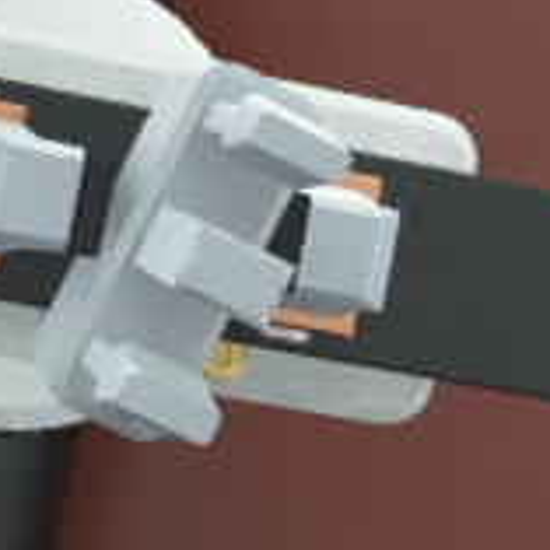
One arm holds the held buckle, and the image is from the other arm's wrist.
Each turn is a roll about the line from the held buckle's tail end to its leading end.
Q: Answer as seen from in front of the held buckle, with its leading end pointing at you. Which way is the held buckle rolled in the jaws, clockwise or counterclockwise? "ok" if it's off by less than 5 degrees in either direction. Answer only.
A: clockwise

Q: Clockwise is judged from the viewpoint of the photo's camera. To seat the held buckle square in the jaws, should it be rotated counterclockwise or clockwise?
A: counterclockwise

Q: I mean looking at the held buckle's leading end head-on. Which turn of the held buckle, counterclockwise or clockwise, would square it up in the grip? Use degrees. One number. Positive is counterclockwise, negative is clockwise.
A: 15.5
